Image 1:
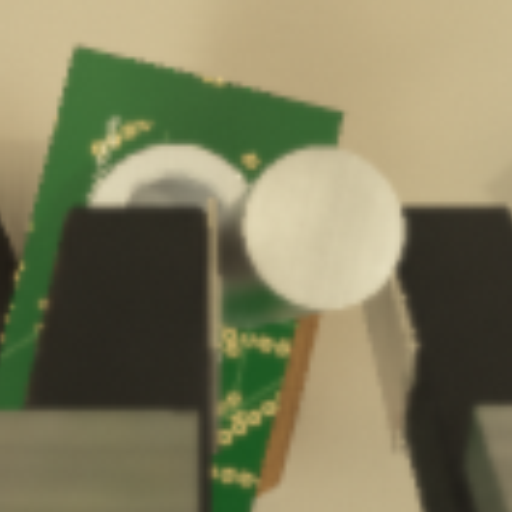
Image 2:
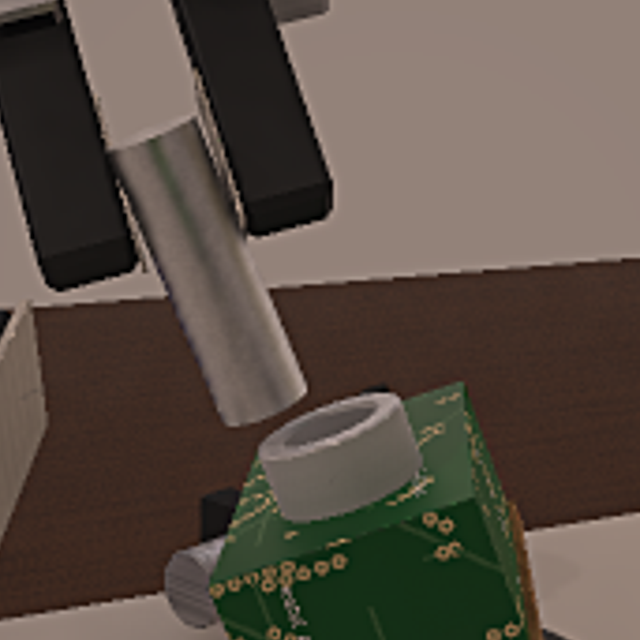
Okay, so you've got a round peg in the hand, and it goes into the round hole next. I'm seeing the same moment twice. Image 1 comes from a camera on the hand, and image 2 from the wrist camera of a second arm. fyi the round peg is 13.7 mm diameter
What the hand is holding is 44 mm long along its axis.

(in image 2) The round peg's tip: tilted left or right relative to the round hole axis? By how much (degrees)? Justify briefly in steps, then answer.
Tip at (264, 403)
30 mm back along its center line: (187, 221)
If it were straight, that would be at (192, 217)
The difference has a component of 5.5 px left
At about 6.91 px/mm, that's 5.5 / 6.91 = 0.8 mm
Its back end leans asin(0.8 / 30) = 2° that way, so its tip points right
=> Right, 2°
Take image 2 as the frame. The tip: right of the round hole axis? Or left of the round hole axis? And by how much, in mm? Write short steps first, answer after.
Tip at (264, 403), round hole at (328, 423)
Gap along the axis ≈ 5.3 mm
Pushed straight in, it lands at (277, 435)
Its miss has a component of 51.8 px left
Scale that way ≈ 6.71 px/mm
Offset = 51.8 / 6.71 = 7.7 mm
=> Left, 7.7 mm
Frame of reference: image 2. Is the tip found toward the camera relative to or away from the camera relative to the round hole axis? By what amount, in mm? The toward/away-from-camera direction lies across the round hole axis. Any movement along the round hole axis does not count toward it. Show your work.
Tip at (264, 403), round hole at (328, 423)
Gap along the axis ≈ 5.3 mm
Pushed straight in, it lands at (277, 435)
Its miss has a component of 7.4 px away from the camera
Scale that way ≈ 1.62 px/mm
Offset = 7.4 / 1.62 = 4.6 mm
=> Away, 4.6 mm
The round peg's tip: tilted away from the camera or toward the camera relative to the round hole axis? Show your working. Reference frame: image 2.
If it were straight, the round peg would be seen about 77° from end-on
It's seen about 73° from end-on
Its back end leans 77 - 73 = 4° toward the camera, so its tip points away from the camera
=> Away
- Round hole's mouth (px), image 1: (174, 233)
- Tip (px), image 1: (239, 272)
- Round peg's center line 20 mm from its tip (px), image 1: (270, 256)
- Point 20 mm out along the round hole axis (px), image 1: (188, 226)
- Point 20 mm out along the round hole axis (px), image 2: (280, 299)
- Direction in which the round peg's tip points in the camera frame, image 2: [0.35, 0.90, 0.28]
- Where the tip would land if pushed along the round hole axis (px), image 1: (233, 272)
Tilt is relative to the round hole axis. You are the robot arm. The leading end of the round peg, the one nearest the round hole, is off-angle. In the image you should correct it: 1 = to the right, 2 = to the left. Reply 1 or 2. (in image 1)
1
